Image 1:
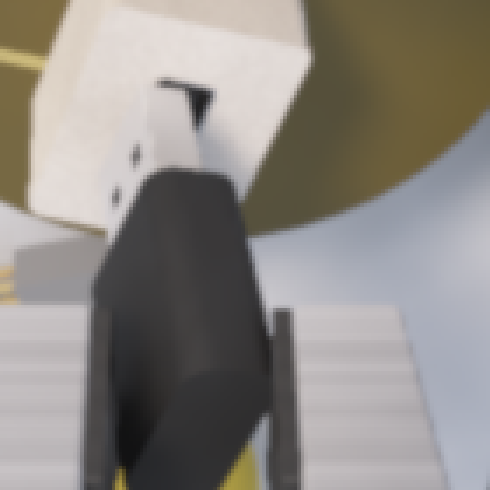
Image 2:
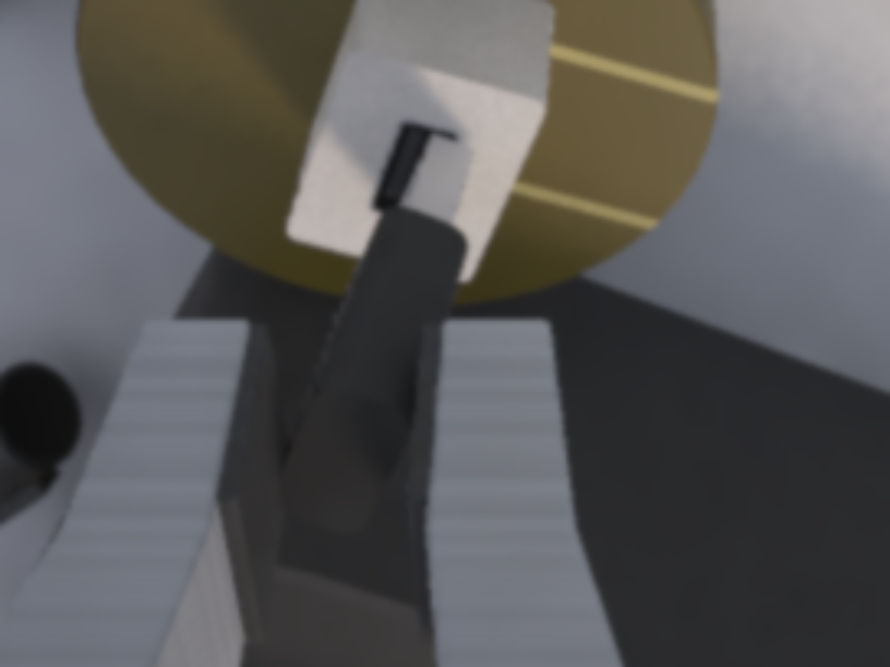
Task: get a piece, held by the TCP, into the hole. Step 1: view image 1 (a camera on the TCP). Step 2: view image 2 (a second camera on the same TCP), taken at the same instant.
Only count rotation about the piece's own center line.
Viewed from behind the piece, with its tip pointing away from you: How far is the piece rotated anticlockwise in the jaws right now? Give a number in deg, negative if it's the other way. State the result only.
-20
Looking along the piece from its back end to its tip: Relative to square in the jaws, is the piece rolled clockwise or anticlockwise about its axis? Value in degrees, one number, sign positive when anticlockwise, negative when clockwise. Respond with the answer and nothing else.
-20
